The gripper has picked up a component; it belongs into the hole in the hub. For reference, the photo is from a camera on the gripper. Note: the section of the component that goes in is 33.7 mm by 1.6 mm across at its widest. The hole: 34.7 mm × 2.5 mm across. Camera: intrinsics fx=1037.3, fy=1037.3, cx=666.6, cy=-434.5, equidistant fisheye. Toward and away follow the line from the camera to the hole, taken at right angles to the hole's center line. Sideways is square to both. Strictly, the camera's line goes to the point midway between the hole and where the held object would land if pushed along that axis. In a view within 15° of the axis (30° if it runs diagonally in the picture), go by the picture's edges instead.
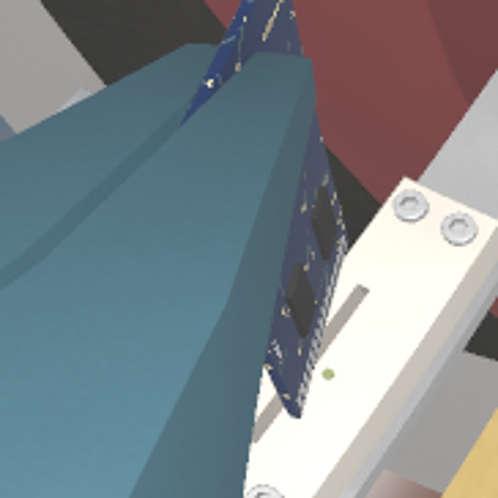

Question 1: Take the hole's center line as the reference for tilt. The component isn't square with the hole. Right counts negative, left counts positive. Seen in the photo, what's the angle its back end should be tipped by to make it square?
8°
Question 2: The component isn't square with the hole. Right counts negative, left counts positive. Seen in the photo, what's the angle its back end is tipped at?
-8°
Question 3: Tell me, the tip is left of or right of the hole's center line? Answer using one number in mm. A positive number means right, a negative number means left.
5
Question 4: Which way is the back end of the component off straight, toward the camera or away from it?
Away from the camera, by 4°.
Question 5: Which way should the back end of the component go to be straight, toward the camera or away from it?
Toward the camera, by 4°.
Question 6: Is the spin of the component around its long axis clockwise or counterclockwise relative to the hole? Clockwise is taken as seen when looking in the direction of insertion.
counterclockwise
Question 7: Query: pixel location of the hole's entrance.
(308, 362)
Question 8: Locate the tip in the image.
(320, 325)
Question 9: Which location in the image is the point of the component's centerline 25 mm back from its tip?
(287, 231)
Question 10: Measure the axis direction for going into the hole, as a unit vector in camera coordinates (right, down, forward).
[0.00, 0.90, 0.43]
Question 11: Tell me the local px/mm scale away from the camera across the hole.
5.5
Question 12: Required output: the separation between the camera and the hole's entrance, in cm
18.6 cm
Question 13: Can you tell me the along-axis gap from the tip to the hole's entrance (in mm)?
18
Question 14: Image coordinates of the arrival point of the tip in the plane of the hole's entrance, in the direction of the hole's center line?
(349, 366)
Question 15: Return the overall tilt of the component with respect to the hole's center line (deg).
9
